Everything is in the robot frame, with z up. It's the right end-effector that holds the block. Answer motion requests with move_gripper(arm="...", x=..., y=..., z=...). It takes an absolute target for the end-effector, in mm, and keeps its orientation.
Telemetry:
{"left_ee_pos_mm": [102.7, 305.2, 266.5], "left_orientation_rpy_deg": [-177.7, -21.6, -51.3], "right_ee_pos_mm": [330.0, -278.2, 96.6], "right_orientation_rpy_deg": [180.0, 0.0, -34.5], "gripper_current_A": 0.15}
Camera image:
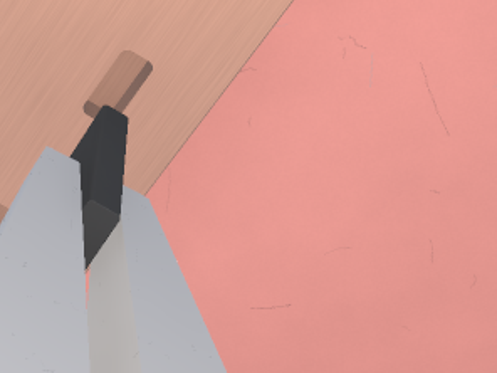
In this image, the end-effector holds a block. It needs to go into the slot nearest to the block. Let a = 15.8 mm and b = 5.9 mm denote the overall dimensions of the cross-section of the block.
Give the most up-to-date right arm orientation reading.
[180.0, 0.0, -34.5]
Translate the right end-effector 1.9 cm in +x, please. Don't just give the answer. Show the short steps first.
Now at [330.0, -278.2, 96.6]
Move by [19.0, 0.0, 0.0]
x: 330.0 + 19.0 = 349.0
y: -278.2 + 0.0 = -278.2
z: 96.6 + 0.0 = 96.6
So: move_gripper(arm="right", x=349.0, y=-278.2, z=96.6)
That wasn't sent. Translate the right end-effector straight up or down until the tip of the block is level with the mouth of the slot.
move_gripper(arm="right", x=330.0, y=-278.2, z=77.3)
